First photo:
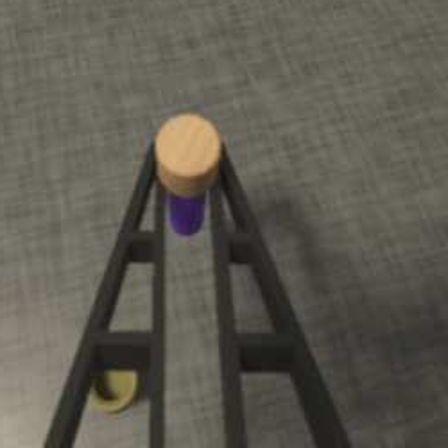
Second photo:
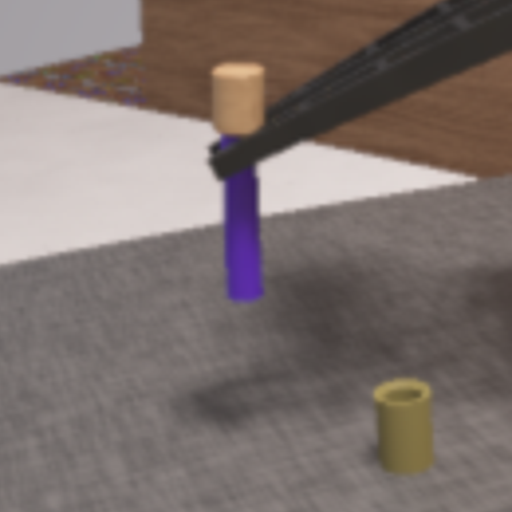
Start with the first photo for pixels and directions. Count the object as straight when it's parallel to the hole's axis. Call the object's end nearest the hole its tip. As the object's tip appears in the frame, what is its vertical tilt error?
Tip tilted up

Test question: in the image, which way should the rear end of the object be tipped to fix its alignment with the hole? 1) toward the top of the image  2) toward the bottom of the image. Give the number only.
1

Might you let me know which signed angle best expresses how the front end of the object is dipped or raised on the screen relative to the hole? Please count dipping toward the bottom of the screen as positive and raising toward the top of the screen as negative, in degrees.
-2°

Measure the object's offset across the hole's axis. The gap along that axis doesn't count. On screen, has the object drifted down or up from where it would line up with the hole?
Up

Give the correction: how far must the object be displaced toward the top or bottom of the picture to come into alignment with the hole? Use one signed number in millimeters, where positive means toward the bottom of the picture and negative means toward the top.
+38.1 mm

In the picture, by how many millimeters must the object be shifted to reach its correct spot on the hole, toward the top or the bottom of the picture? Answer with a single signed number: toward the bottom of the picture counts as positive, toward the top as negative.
+38.1 mm

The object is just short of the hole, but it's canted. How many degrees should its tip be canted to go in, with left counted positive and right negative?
+2°

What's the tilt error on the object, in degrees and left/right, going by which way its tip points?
2° right

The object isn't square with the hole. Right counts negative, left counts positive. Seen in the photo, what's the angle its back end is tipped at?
2°

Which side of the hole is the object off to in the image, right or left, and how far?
Right, 21.6 mm

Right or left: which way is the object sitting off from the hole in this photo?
right
